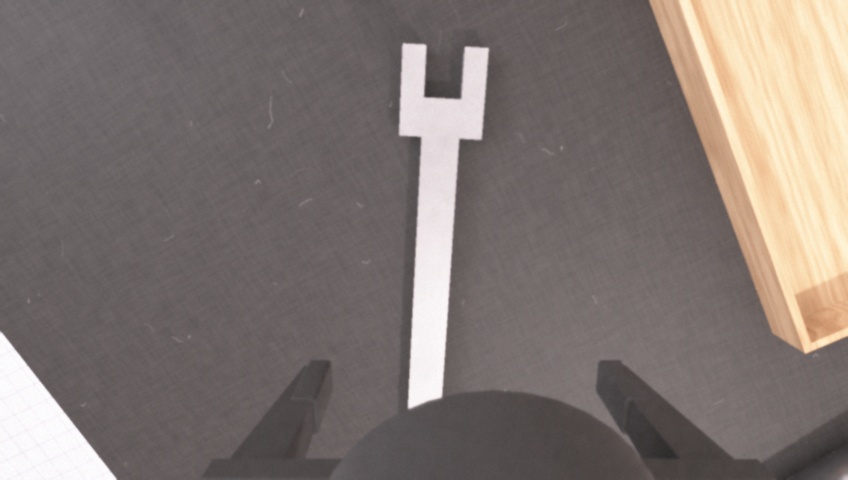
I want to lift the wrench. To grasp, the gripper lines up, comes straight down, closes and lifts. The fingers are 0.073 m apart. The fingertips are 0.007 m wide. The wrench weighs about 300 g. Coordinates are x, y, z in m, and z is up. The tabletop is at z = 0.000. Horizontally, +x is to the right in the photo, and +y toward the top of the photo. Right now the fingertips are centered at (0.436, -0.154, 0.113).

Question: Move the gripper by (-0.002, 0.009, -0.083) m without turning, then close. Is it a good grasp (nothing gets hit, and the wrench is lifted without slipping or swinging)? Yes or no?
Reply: No
